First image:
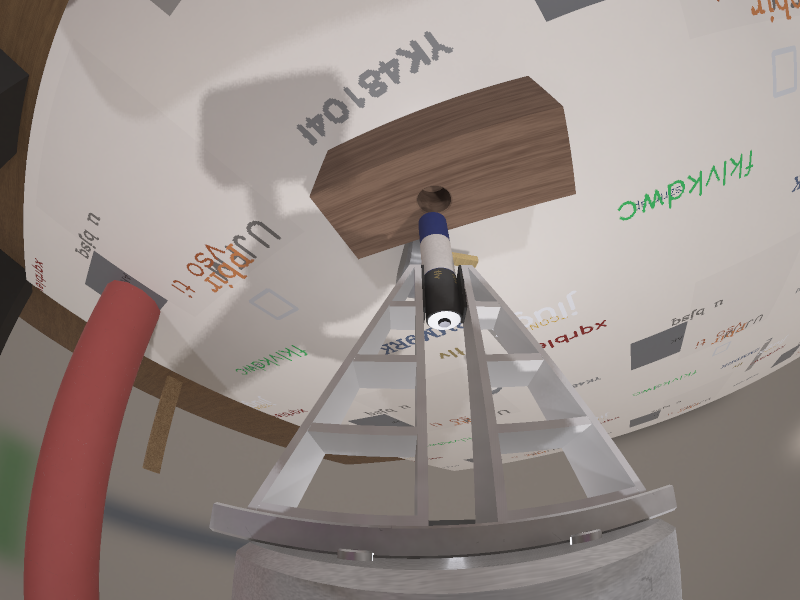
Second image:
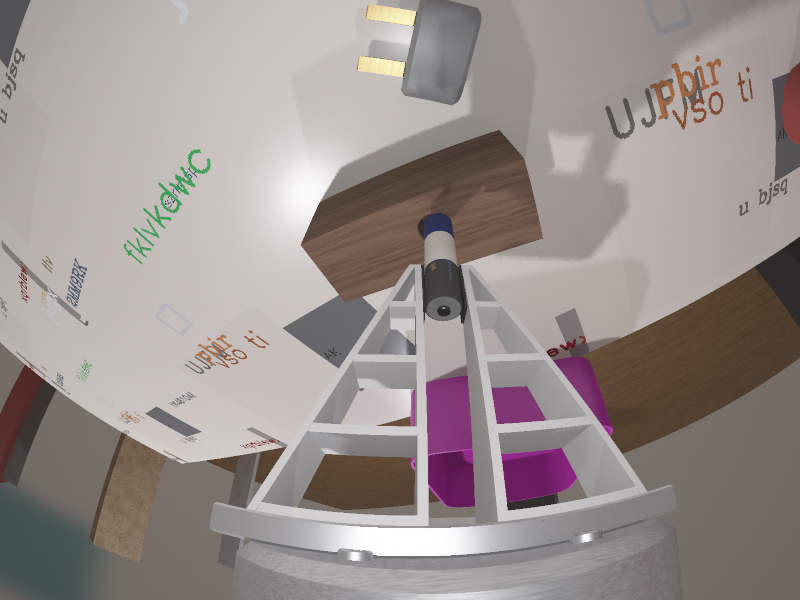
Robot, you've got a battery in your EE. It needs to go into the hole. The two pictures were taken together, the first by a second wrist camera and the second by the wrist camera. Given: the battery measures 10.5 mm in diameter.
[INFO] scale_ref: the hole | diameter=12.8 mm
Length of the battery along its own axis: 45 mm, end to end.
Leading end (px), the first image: [432, 222]
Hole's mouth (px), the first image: [434, 200]
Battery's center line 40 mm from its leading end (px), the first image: [443, 309]
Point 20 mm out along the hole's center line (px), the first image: [437, 235]
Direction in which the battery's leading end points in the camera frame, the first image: [-0.01, -0.80, 0.60]
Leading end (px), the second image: [438, 224]
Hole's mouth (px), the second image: [434, 228]
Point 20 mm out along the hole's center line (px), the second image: [437, 258]
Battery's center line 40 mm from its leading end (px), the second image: [443, 299]
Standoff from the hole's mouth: 6.4 mm
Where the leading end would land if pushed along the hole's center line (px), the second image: [436, 216]
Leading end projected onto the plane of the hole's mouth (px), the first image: [431, 212]

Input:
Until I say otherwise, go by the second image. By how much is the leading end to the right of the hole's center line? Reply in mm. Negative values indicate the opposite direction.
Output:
1.7

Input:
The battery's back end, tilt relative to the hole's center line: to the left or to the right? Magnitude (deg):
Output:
Left, 2°

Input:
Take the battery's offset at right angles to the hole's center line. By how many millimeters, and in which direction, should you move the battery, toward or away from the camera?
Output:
5.4 mm away from the camera

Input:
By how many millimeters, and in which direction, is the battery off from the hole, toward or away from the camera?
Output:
5.4 mm toward the camera

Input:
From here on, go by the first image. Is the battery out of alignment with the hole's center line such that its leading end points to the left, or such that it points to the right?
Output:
Left

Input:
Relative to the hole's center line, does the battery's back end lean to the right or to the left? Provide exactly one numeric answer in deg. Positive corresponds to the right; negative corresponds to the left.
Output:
2
